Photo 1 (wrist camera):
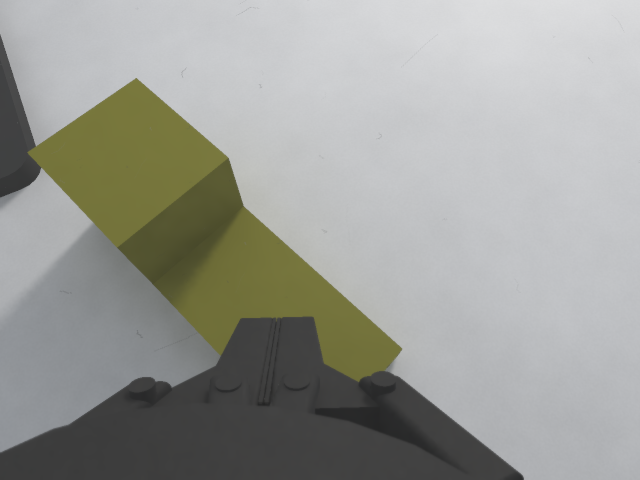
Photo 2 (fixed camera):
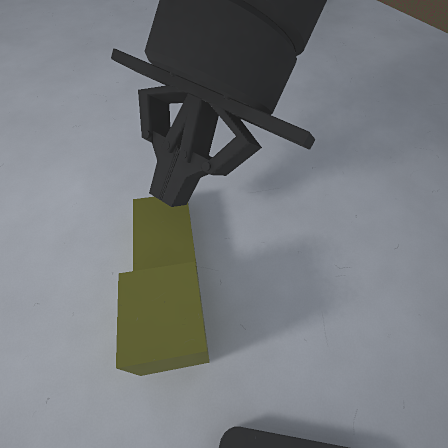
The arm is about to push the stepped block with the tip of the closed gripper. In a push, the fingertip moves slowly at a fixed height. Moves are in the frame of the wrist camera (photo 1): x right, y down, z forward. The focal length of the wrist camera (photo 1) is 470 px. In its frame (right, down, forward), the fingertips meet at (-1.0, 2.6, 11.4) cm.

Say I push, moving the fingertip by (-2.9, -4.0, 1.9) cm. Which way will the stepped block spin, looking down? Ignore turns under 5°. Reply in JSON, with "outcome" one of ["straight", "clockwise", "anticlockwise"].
{"outcome": "straight"}
